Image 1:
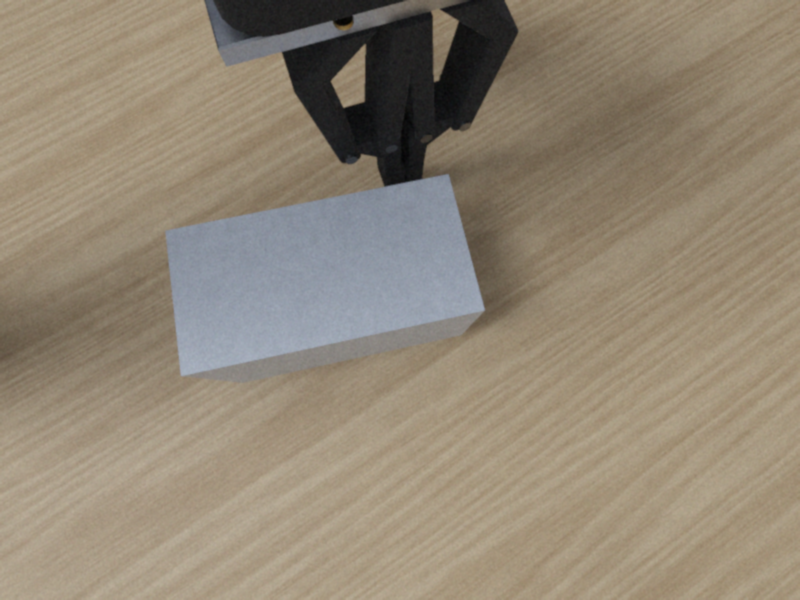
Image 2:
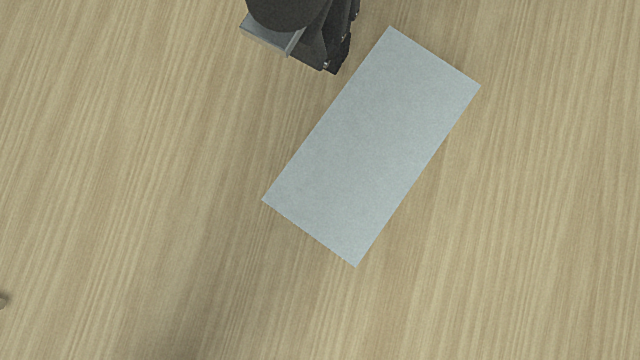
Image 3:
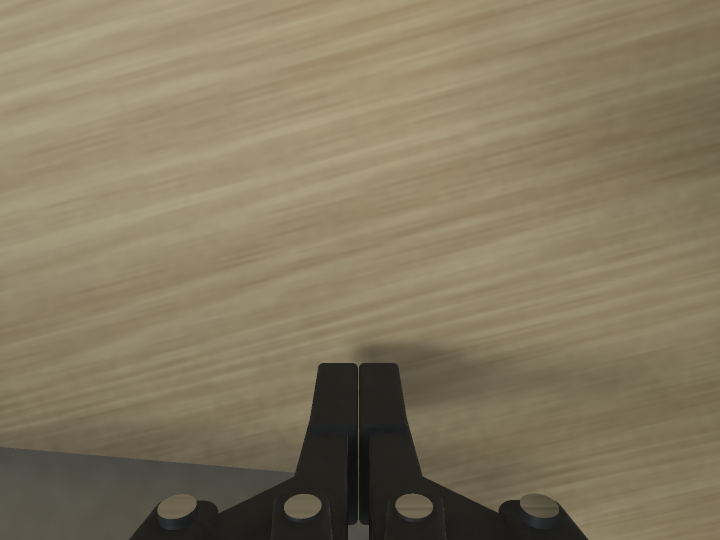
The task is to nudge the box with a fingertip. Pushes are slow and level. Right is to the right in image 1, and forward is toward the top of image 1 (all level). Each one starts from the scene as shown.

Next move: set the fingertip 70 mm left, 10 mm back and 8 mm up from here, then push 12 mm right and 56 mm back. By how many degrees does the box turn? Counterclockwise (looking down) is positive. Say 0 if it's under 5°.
31

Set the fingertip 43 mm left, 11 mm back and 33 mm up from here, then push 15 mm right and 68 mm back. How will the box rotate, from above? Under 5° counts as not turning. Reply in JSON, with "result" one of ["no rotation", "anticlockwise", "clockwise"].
{"result": "anticlockwise"}

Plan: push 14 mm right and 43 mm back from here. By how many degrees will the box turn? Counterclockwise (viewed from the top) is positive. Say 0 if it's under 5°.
-28

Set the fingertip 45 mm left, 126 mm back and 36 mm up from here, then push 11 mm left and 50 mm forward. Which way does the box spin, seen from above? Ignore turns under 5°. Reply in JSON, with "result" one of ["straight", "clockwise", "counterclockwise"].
{"result": "clockwise"}
